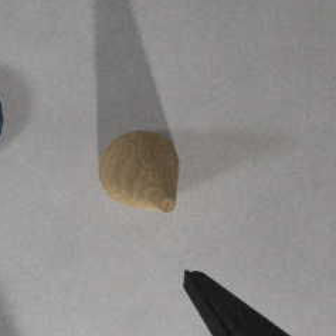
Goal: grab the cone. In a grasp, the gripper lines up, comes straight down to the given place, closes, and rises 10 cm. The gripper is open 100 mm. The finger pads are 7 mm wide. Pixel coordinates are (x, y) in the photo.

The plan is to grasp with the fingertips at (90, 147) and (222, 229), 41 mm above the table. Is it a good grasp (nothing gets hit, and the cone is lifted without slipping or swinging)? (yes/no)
yes
